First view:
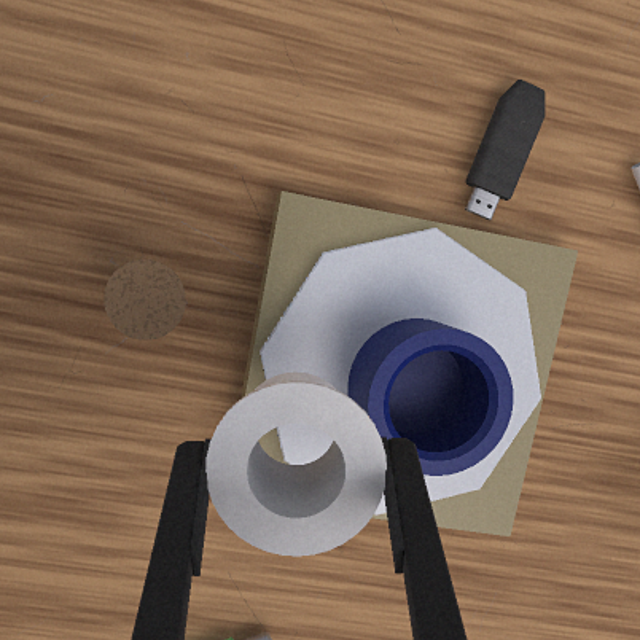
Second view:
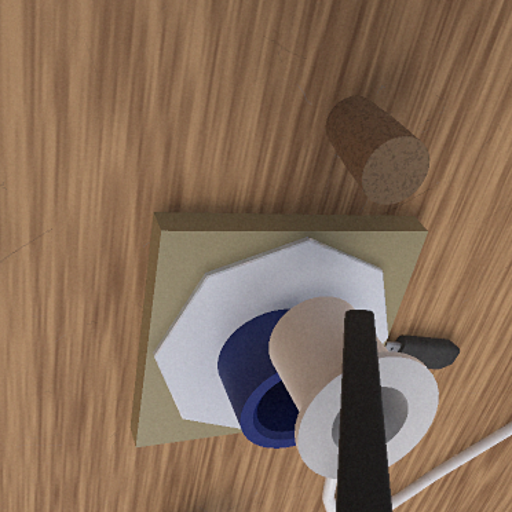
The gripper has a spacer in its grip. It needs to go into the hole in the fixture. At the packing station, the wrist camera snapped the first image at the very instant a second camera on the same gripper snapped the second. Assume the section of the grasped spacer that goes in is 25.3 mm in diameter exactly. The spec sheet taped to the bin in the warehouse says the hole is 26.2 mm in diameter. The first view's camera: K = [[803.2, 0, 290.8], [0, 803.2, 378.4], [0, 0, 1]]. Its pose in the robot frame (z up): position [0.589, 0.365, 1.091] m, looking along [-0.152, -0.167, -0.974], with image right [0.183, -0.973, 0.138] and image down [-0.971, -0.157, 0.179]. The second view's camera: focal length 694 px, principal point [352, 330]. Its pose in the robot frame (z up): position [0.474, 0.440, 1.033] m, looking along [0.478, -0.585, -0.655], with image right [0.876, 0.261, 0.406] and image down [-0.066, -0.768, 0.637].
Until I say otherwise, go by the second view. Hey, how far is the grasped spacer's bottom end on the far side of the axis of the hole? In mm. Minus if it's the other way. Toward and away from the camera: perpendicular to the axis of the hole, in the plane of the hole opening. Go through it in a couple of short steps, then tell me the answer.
The second view: leading end at [315, 339], hole at [299, 406]
The first view: leading end at [295, 426], hole at [441, 403]
Let g be the gap along the axis, d the offset away from the second view's camera, and s the offset to the right in the second view
s ≈ 12.8 mm
In the second view it looks -13.4 mm out along the axis: 0.79 g + 0.61 d - 0.02 s = -13.4
In the first view it looks 22.6 mm across the axis (down is positive): -0.82 d - 0.57 s = 22.6
Solving: g = 11.5 mm, d = -36.5 mm
Answer: -36.5
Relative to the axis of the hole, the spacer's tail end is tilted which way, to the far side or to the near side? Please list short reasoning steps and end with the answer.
Leading end at [315, 339]
10 mm back along its center line: [330, 361]
If it were straight, that would be at [330, 365]
The difference has a component of 3.5 px to the near side
At about 2.59 px/mm, that's 3.5 / 2.59 = 1.4 mm
Its tail end leans asin(1.4 / 10) = 8° that way, so its leading end points to the far side
Answer: Near side
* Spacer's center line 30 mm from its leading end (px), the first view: [296, 465]
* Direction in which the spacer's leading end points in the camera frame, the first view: [0.00, -0.20, 0.98]
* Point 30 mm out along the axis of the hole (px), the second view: [338, 483]
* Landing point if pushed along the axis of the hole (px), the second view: [300, 311]
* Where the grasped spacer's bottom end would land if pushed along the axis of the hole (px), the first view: [288, 415]
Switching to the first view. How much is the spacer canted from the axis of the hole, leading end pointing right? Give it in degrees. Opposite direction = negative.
8
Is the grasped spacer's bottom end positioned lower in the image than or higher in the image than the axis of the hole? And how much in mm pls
Lower, 1.7 mm
